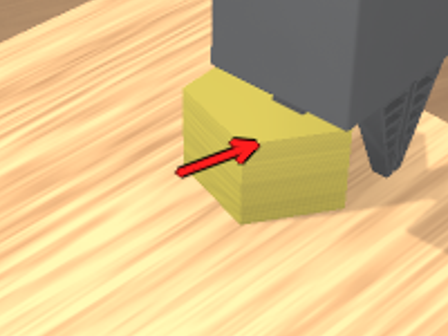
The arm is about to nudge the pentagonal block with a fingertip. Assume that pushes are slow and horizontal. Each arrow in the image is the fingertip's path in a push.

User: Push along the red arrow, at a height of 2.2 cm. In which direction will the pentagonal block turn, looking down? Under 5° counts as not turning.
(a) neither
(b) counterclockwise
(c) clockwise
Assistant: b
